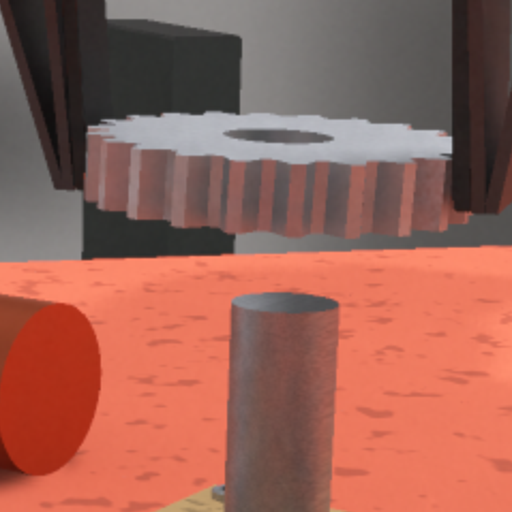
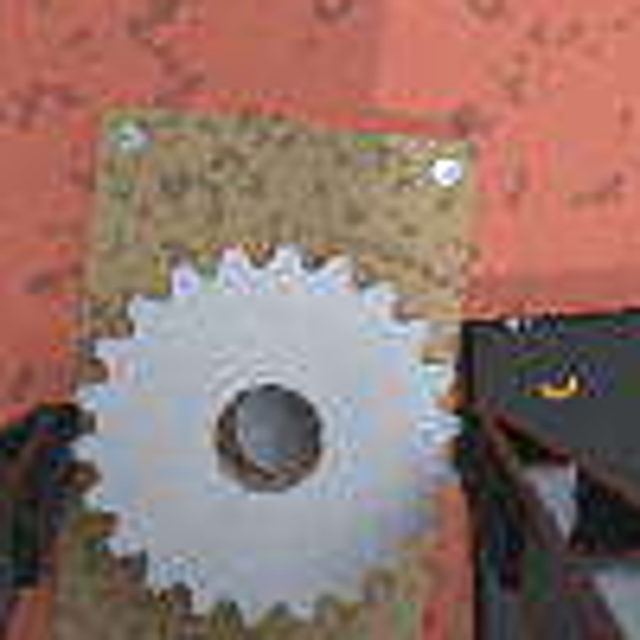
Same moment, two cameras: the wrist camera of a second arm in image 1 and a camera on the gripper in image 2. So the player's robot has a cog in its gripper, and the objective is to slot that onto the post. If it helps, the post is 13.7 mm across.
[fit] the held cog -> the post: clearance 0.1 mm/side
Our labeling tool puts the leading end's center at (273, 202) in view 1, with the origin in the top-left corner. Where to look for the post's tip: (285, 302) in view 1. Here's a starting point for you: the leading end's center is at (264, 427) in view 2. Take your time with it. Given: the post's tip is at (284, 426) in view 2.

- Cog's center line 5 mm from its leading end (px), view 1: (276, 164)
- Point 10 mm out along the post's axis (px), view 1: (288, 226)
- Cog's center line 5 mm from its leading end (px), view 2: (267, 433)
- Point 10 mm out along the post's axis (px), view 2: (287, 439)
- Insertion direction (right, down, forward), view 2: [-0.01, -0.01, 1.00]
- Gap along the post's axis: 13 mm
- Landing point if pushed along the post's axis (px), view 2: (263, 411)
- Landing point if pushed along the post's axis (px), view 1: (269, 297)
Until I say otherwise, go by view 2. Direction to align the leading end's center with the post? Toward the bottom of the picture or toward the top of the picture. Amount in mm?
2 mm down
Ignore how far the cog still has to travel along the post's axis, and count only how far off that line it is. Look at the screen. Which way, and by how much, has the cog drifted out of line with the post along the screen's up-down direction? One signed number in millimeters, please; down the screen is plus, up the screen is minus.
-2 mm
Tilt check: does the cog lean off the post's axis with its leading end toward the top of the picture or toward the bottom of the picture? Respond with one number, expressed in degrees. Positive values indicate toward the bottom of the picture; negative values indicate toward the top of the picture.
0
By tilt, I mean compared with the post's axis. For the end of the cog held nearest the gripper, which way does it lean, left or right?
right
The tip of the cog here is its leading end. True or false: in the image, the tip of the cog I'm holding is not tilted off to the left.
False
